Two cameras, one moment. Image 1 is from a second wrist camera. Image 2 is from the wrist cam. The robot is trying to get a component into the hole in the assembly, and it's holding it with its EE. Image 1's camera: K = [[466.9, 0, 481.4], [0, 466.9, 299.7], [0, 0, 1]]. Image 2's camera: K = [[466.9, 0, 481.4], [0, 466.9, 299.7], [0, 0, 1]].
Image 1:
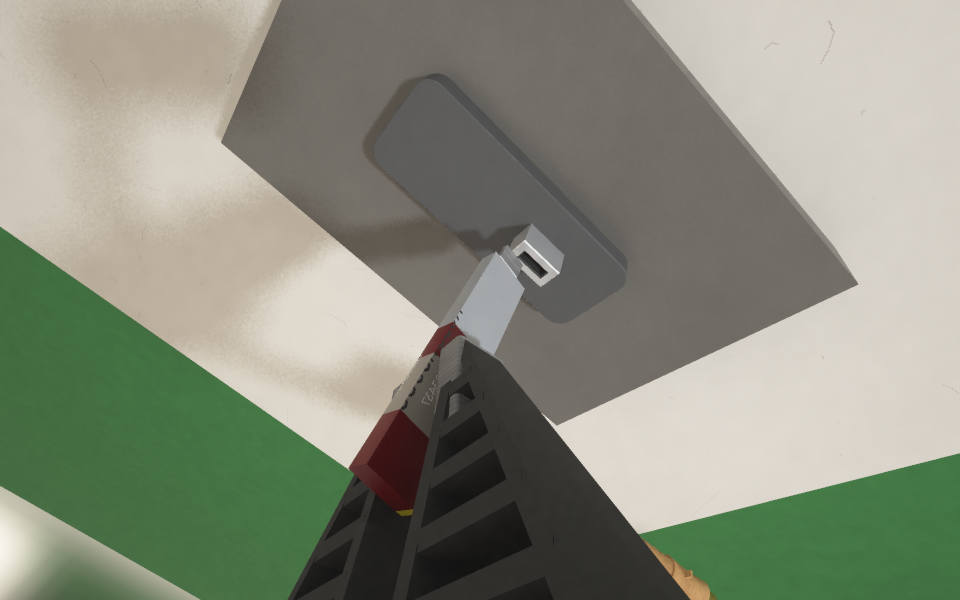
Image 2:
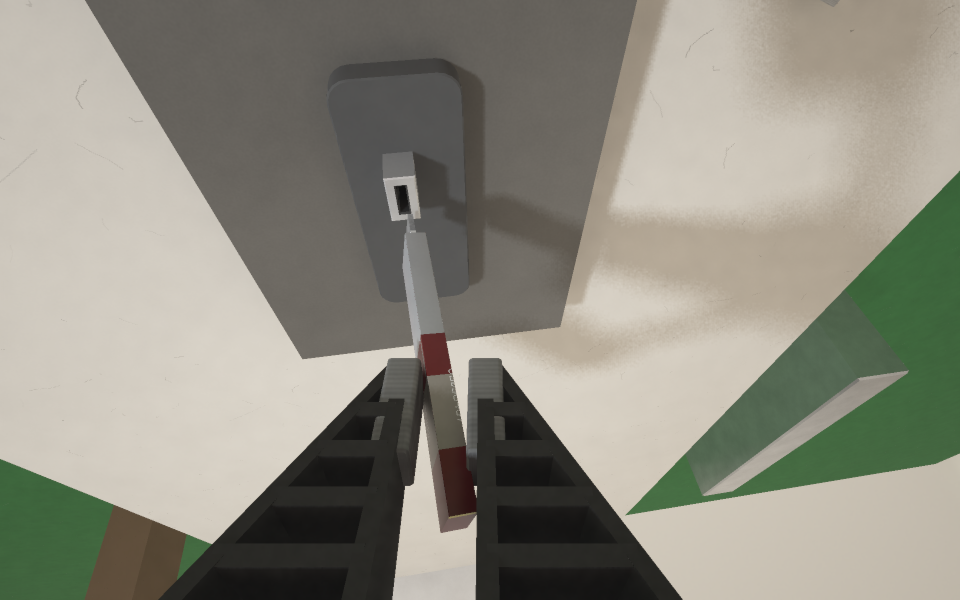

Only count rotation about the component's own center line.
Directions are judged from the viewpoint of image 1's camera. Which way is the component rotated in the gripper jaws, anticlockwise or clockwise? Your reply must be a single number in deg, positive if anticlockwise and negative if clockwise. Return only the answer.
-10
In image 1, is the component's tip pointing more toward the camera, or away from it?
Away
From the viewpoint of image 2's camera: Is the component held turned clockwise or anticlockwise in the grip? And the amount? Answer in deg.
10° clockwise
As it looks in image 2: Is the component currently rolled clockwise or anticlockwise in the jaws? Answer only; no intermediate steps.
Clockwise
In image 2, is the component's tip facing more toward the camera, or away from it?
Away
